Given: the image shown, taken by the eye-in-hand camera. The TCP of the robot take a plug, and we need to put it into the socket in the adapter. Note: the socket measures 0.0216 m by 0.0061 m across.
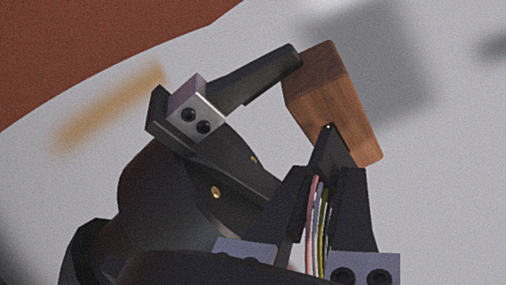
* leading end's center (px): [340, 149]
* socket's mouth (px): [335, 140]
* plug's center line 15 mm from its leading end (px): [332, 176]
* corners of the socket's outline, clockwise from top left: [318, 127], [333, 120], [351, 151], [338, 157]
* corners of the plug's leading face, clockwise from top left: [319, 130], [332, 125], [359, 167], [346, 171]
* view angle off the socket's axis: 49.4°
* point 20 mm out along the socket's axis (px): [351, 180]
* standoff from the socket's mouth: 7.9 mm
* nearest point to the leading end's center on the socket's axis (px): [341, 155]
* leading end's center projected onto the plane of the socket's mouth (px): [334, 134]
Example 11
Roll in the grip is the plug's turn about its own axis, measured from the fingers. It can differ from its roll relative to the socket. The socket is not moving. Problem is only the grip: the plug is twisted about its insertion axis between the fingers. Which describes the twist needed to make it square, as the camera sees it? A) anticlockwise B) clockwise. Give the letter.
B
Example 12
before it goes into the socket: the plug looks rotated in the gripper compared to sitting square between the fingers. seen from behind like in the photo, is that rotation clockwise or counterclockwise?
counterclockwise
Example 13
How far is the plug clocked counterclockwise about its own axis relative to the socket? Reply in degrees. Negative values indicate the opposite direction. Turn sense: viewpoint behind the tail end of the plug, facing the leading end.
7.8
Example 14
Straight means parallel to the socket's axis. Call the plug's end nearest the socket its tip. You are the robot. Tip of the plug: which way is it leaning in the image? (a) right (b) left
a
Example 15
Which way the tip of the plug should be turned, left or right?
It should be turned to the left.
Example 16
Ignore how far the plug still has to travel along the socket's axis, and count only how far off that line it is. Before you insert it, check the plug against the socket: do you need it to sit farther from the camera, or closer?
Farther
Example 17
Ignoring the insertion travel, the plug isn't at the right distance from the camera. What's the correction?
Move it farther from the camera.
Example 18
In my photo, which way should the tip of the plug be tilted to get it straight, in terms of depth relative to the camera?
Toward the camera
